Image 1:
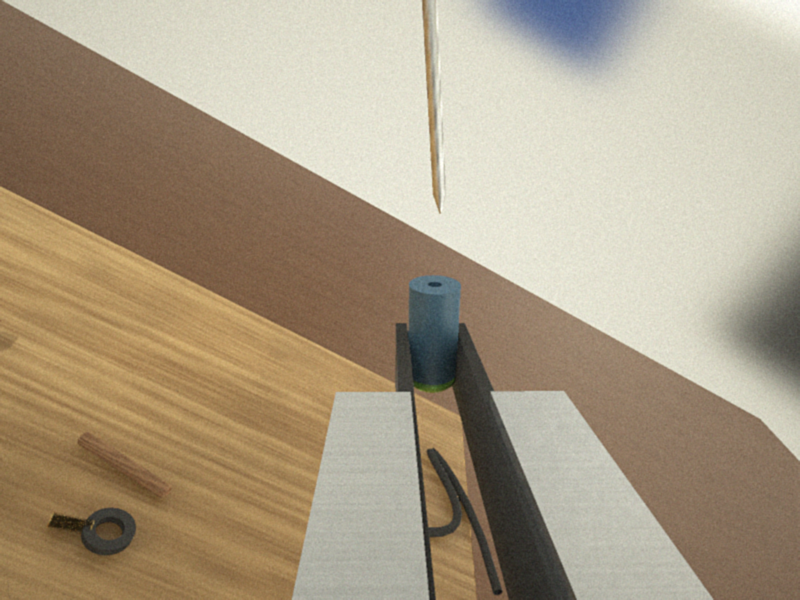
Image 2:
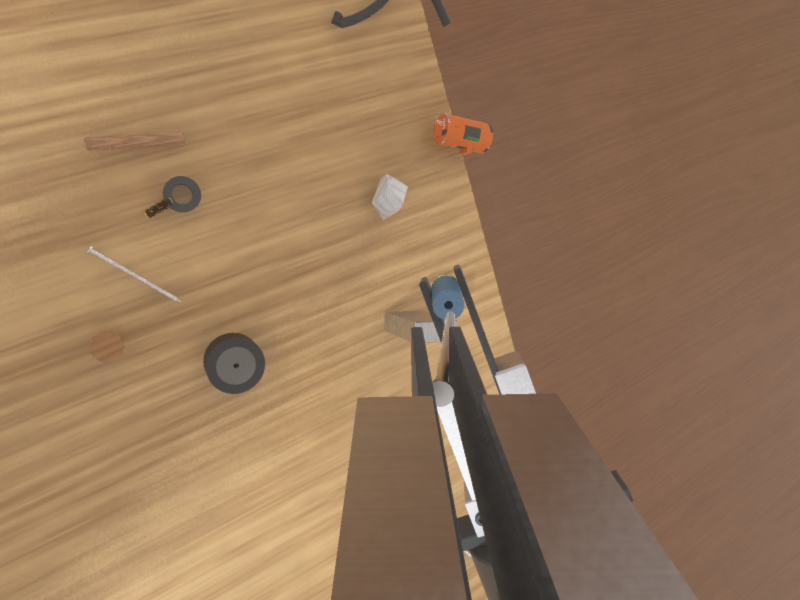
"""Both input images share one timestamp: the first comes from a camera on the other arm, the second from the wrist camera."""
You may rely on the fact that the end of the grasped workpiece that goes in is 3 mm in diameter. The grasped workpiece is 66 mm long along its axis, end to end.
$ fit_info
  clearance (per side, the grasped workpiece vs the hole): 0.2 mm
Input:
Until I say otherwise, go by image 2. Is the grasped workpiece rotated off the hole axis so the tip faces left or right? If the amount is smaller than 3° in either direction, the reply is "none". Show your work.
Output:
Tip at [451, 311]
50 mm back along its center line: [443, 367]
If it were straight, that would be at [461, 367]
The difference has a component of 17.3 px left
At about 3.81 px/mm, that's 17.3 / 3.81 = 4.5 mm
Its back end leans asin(4.5 / 50) = 5° that way, so its tip points right
Answer: right

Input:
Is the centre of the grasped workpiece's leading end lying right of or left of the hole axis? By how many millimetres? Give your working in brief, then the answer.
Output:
Tip at [451, 311], hole at [448, 305]
Gap along the axis ≈ 16.3 mm
Pushed straight in, it lands at [448, 299]
Its miss has a component of 1.2 px right
Scale that way ≈ 2.62 px/mm
Offset = 1.2 / 2.62 = 0.5 mm
Answer: right, 0.5 mm

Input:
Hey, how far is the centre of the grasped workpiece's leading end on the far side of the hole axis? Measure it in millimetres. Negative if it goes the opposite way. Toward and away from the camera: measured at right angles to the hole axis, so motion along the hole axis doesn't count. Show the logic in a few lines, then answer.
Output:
Image 2: tip at [451, 311], hole at [448, 305]
Image 1: tip at [440, 213], hole at [434, 284]
Let g be the gap along the axis, d the offset away from image 2's camera, and s the offset to the right in image 2
s ≈ 0.5 mm
In image 2 it looks 2.4 mm out along the axis: 0.28 g + 0.96 d = 2.4
In image 1 it looks 16.0 mm out along the axis: 0.93 g - 0.37 d - 0.03 s = 16.0
Solving: g = 16.3 mm, d = -2.3 mm
Answer: -2.3
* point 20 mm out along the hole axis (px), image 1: [437, 200]
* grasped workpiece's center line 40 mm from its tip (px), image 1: [430, 15]
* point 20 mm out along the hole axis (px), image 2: [451, 321]
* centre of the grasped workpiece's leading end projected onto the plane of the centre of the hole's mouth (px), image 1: [437, 281]

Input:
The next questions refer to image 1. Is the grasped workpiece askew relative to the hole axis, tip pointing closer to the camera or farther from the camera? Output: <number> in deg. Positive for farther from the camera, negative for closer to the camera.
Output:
-1

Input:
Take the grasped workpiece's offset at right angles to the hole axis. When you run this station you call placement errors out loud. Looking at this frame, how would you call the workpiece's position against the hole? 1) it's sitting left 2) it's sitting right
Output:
2

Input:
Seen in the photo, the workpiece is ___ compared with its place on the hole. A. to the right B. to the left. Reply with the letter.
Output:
A
